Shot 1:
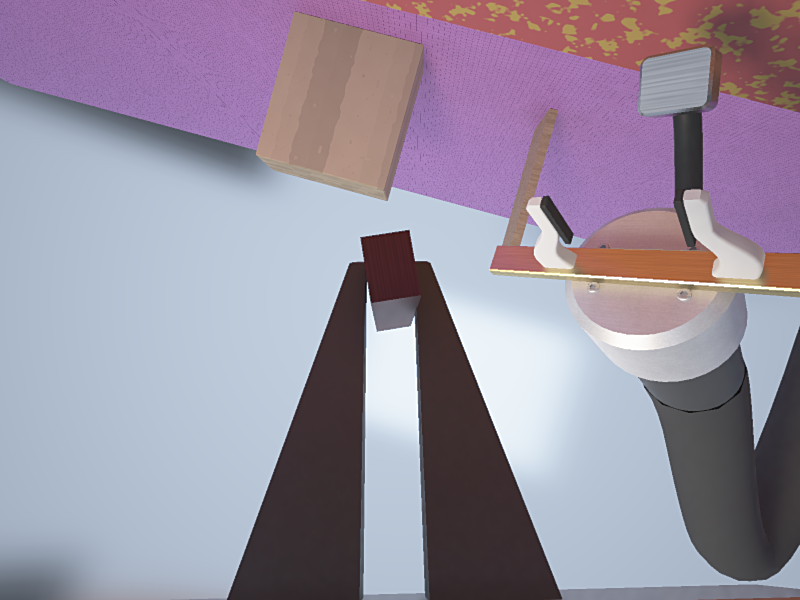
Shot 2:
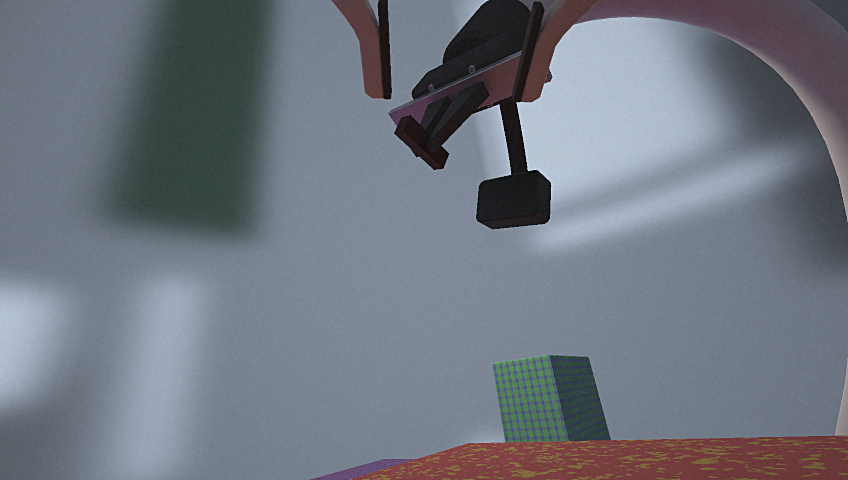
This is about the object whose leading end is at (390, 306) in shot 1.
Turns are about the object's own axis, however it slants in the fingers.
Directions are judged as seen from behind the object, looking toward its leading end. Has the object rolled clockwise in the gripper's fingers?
no
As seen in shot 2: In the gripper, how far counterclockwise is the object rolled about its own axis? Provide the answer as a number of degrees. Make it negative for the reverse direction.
-8.6
